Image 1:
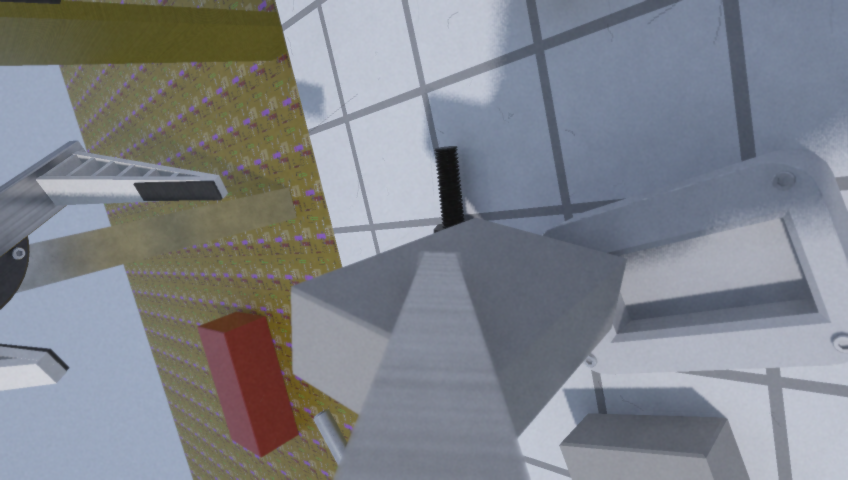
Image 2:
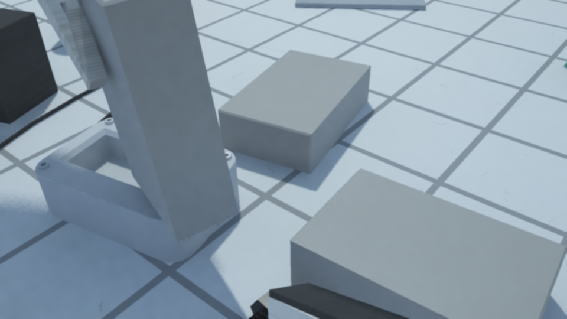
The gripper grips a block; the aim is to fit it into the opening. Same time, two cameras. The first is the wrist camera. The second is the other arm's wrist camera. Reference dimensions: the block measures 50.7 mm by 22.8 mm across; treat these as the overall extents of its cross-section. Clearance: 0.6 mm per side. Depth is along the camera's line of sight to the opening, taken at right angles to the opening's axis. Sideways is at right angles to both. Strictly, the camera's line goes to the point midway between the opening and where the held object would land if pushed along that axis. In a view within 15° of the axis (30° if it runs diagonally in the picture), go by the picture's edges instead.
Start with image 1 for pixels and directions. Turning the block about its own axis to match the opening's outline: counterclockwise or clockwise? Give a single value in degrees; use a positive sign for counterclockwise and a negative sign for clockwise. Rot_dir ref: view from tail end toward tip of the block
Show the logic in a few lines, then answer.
Across its tip, its midline runs from (475, 248) to (617, 292)
Matched to the opening, that would run from (480, 284) to (613, 249)
So it's rolled about 31° clockwise
Answer: 31
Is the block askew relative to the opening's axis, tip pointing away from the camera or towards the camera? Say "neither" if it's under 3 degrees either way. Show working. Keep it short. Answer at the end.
Tip at (540, 268)
50 mm back along its center line: (454, 324)
If it were straight, that would be at (436, 328)
The difference has a component of 15.7 px towards the camera
At about 2.63 px/mm, that's 15.7 / 2.63 = 6.0 mm
Its tail end leans asin(6.0 / 50) = 7° that way, so its tip points away from the camera
Answer: Away
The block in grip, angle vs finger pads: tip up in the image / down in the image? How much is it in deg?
Down, 5 degrees
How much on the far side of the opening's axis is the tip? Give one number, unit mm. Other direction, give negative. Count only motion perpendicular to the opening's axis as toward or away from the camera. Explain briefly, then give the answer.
Image 1: tip at (540, 268), opening at (685, 286)
Image 2: tip at (182, 195), opening at (130, 158)
Let g be the gap along the axis, d the offset away from image 1's camera, and s the offset downward in image 1
s ≈ -28.0 mm
In image 1 it looks 24.3 mm out along the axis: 0.45 g + 0.88 d + 0.18 s = 24.3
In image 2 it looks -17.4 mm out along the axis: 0.83 g - 0.25 d + 0.5 s = -17.4
Solving: g = 5.2 mm, d = 30.7 mm
Answer: 30.7
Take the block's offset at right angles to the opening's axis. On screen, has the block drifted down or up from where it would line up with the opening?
Up
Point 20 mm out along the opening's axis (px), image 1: (658, 313)
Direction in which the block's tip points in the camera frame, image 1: [0.60, -0.23, 0.76]
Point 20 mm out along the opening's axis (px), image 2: (121, 119)
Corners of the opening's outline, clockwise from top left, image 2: (65, 158), (104, 131), (196, 159), (161, 191)
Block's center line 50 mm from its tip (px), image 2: (146, 72)
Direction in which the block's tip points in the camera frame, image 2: [0.13, 0.84, 0.52]
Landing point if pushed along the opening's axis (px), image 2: (183, 205)
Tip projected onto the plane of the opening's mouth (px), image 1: (548, 264)
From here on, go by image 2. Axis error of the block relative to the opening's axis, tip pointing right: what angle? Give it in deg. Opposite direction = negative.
5
